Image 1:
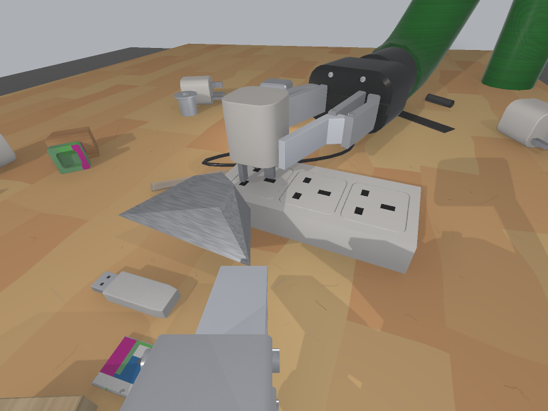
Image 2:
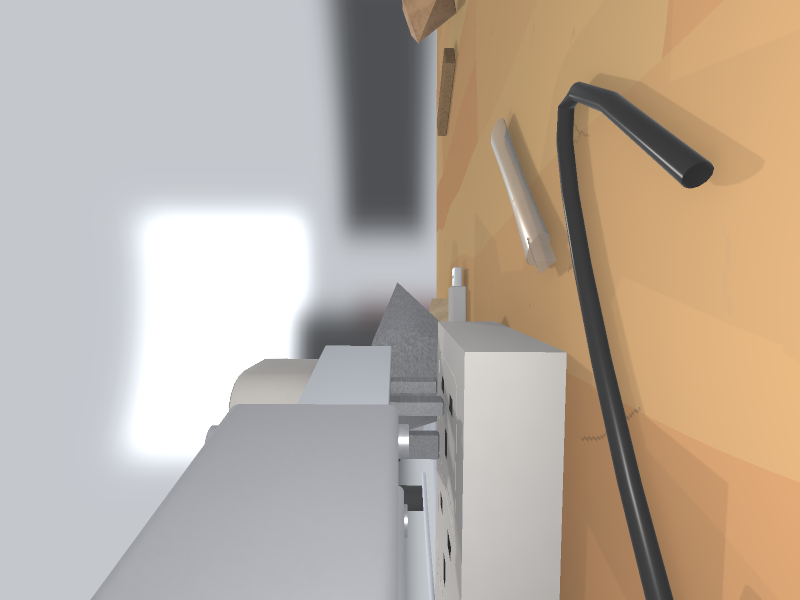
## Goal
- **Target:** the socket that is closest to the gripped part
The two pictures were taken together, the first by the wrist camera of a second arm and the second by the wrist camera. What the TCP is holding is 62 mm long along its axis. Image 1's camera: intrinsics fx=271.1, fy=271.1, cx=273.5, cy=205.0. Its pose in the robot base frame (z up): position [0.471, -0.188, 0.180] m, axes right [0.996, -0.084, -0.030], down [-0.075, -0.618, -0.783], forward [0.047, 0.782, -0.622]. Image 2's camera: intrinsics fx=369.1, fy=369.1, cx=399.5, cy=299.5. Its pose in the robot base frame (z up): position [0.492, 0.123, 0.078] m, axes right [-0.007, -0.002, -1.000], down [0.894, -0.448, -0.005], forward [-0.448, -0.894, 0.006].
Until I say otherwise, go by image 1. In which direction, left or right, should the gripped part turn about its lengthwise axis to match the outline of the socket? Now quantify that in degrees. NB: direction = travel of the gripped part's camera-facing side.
0°
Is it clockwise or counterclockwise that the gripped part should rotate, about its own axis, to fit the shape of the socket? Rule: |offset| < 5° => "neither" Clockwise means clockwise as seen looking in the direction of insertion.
neither
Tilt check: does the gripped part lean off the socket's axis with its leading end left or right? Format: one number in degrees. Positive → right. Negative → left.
0
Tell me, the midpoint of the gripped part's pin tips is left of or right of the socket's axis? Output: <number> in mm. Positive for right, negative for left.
0
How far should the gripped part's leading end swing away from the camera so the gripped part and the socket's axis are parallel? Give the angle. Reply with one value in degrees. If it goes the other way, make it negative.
0
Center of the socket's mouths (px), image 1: (261, 178)
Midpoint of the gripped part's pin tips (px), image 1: (261, 175)
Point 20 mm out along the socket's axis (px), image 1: (259, 155)
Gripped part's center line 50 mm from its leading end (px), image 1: (257, 112)
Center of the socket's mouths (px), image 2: (446, 422)
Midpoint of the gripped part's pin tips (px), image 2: (439, 422)
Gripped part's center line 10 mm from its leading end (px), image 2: (409, 422)
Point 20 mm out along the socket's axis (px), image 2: (386, 421)
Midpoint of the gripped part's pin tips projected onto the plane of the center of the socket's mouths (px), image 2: (446, 422)
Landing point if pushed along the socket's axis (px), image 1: (261, 178)
